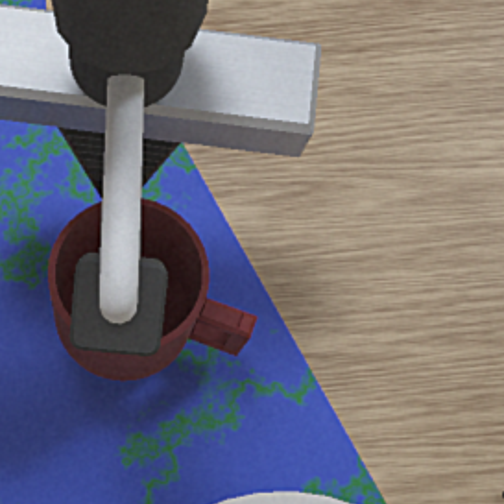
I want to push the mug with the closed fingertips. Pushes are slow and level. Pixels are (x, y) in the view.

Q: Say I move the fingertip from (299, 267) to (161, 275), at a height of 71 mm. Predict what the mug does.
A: It slides along with almost no turn.
